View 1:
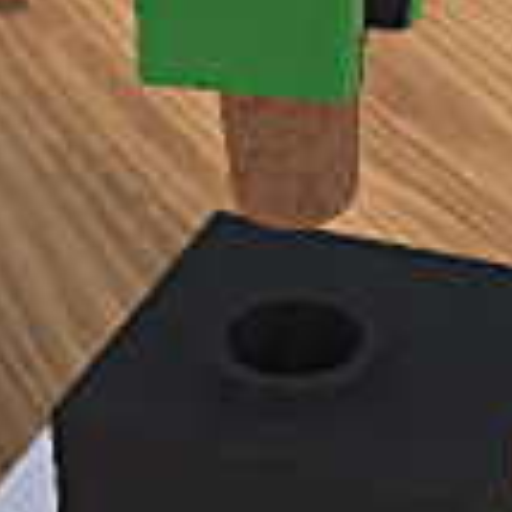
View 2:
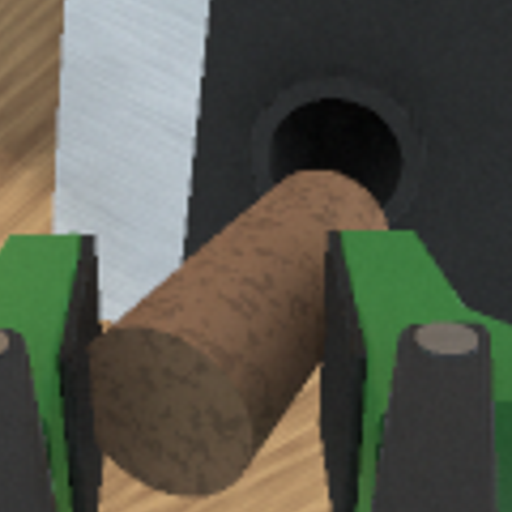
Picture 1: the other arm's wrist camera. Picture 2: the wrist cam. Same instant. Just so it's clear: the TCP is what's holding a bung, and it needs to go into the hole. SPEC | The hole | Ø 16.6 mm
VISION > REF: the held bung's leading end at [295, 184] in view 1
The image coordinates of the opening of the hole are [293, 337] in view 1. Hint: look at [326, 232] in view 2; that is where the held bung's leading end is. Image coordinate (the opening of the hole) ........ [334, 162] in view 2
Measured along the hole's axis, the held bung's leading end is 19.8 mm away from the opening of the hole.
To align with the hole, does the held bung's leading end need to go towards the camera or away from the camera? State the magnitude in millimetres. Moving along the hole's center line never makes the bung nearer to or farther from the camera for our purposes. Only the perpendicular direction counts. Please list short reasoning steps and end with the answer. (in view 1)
View 1: tip at [295, 184], hole at [293, 337]
View 2: tip at [326, 232], hole at [334, 162]
Let g be the gap along the axis, d the offset away from view 1's camera, and s the offset to the right in view 1
s ≈ 0.3 mm
In view 1 it looks 17.2 mm out along the axis: 0.84 g + 0.55 d = 17.2
In view 2 it looks 1.1 mm across the axis (right is positive): 0.89 d + 0.46 s = 1.1
Solving: g = 19.8 mm, d = 1.1 mm
Final answer: 1.1 mm towards
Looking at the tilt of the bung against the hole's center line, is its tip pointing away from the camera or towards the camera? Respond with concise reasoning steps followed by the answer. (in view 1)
If it were straight, the bung would be seen about 61° from end-on
It's seen about 46° from end-on
Its rear end leans 61 - 46 = 15° towards the camera, so its tip points away from the camera
Final answer: Away
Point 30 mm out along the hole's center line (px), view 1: [292, 108]
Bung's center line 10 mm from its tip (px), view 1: [290, 118]
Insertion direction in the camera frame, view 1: [0.05, 0.76, 0.65]
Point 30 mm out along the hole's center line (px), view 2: [303, 274]
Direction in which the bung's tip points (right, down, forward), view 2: [0.44, -0.45, 0.77]
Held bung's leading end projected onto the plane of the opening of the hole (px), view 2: [344, 163]
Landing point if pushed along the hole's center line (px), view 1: [296, 332]
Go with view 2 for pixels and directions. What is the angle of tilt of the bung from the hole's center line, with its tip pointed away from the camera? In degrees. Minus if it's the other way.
-4
